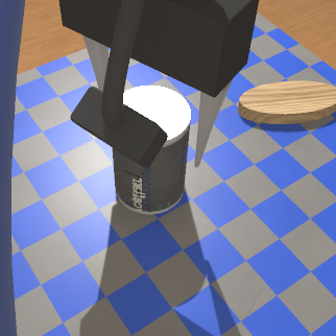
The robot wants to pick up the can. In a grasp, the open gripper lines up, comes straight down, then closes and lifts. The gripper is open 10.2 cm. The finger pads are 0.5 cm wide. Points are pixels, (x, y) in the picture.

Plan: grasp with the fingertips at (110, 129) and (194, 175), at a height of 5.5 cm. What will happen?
It's held firmly, and lifts cleanly.
